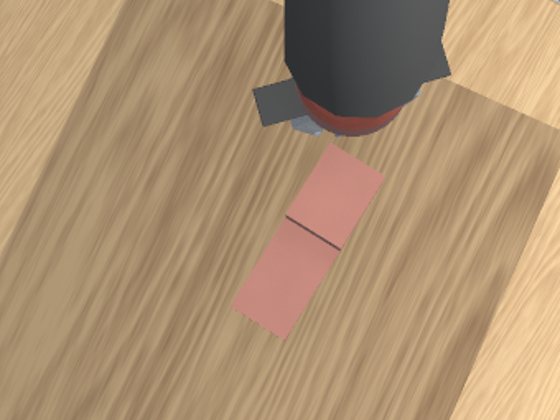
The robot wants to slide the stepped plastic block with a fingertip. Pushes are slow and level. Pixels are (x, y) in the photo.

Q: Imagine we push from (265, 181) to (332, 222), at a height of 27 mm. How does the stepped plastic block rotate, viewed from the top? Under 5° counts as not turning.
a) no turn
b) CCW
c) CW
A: c
